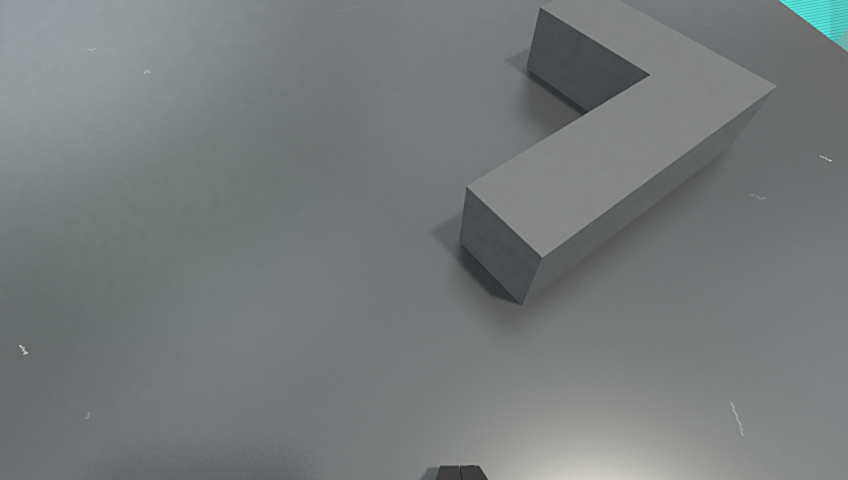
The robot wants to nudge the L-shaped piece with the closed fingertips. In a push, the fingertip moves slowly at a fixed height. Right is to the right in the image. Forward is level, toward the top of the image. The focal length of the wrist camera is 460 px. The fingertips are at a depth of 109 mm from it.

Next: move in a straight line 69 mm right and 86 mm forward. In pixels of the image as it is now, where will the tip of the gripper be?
(649, 195)

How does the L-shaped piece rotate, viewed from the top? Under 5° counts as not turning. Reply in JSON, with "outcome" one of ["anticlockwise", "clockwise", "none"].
{"outcome": "none"}

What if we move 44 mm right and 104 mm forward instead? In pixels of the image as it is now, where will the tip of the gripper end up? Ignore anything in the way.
(568, 155)

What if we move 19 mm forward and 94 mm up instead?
(529, 94)
